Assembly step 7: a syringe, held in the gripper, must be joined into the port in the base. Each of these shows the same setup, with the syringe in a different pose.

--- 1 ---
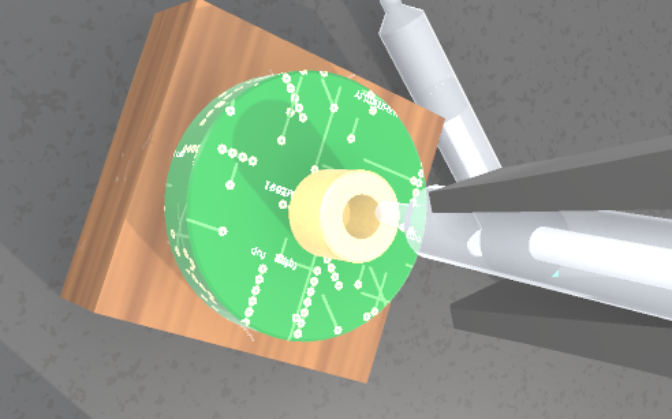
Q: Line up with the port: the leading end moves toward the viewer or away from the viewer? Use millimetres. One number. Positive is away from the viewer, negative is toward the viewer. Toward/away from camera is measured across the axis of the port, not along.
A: +1.2
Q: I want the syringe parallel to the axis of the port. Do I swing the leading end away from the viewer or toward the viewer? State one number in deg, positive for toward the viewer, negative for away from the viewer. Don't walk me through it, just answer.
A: -1
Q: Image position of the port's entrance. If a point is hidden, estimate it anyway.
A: (362, 216)

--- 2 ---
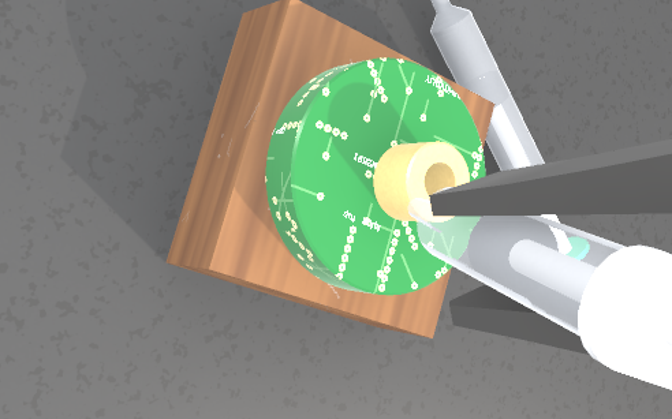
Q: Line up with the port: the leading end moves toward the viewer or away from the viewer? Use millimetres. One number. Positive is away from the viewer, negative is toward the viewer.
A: +19.8
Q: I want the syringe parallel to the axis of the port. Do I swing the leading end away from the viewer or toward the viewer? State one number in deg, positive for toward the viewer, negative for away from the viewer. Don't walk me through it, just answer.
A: +14
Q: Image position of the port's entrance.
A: (440, 181)
